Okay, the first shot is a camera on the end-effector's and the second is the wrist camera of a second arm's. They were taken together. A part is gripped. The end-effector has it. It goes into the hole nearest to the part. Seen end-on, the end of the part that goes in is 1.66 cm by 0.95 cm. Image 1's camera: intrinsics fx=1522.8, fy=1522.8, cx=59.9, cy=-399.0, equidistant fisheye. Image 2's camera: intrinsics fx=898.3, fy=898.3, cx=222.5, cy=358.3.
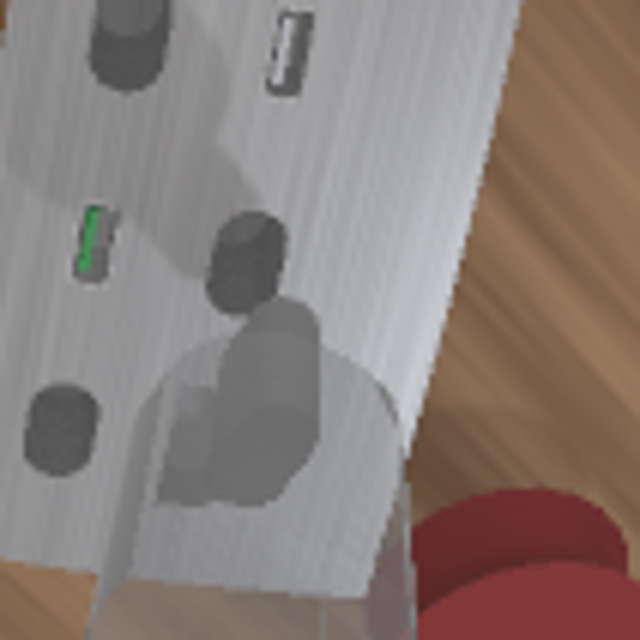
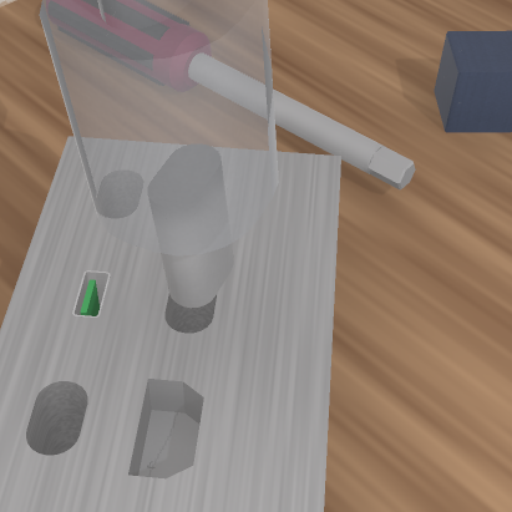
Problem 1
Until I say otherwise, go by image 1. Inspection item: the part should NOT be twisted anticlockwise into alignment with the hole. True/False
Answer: False

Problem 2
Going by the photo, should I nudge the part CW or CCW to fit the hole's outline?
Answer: Nudge it 20° CCW.

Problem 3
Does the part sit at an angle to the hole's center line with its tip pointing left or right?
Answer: right

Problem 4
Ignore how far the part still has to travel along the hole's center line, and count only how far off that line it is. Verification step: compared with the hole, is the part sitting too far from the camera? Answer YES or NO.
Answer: YES

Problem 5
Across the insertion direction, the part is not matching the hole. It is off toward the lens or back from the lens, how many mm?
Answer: Back from the lens, 5.8 mm.

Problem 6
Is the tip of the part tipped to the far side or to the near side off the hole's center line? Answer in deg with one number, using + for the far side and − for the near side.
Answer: -1

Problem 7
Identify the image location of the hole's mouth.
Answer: (247, 264)

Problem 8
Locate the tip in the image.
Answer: (269, 343)

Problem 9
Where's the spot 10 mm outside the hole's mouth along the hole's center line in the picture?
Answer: (251, 298)

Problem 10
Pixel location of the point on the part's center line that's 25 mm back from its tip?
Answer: (262, 448)

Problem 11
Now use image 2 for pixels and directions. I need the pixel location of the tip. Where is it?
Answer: (202, 278)

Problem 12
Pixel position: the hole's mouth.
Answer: (191, 302)

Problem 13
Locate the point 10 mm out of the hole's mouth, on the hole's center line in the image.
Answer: (190, 269)

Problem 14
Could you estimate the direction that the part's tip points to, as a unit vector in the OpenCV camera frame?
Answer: [0.10, 0.60, 0.80]

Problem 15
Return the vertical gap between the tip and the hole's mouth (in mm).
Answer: 13.0

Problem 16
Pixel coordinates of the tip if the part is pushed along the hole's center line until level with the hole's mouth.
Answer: (203, 321)

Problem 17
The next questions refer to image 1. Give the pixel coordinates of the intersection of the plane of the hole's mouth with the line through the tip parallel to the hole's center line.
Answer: (262, 298)

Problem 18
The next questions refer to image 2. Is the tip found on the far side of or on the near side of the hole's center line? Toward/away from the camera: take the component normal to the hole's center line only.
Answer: near side

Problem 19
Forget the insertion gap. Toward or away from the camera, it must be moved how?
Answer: Away from the camera
